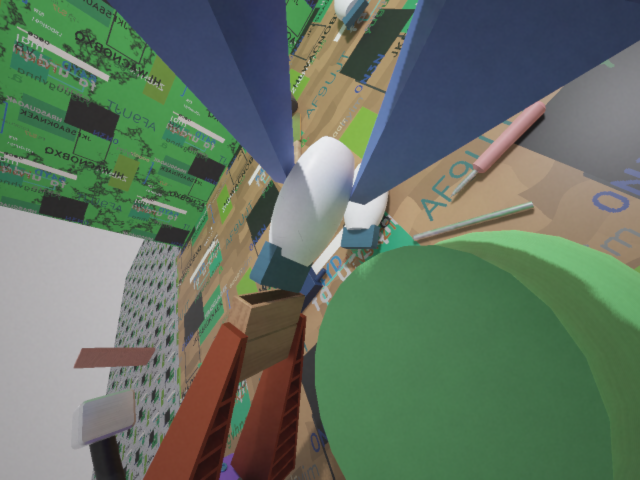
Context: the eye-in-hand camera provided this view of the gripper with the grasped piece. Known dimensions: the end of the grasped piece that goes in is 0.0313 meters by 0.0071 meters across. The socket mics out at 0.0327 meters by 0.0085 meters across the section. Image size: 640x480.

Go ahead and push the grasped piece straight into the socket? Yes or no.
No. Tilt the grasped piece's tail end 9° left and 12° toward the camera, pivoting on its tip. Then push it straight in.
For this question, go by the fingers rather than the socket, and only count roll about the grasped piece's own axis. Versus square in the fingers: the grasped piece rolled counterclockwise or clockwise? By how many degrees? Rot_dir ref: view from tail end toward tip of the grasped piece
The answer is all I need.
29° clockwise
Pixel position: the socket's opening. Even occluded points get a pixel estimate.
(273,295)
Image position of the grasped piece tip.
(276,286)
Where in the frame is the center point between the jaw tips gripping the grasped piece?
(321,186)
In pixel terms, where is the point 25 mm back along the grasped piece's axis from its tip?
(298,237)
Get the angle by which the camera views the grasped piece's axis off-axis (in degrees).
82
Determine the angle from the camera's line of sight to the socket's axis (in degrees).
69
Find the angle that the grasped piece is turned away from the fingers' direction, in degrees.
85
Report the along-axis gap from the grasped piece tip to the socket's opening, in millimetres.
4
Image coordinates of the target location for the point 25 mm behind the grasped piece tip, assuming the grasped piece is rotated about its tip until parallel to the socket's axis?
(290,234)
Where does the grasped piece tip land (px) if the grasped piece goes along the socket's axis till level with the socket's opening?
(273,295)
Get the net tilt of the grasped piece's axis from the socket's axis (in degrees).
15
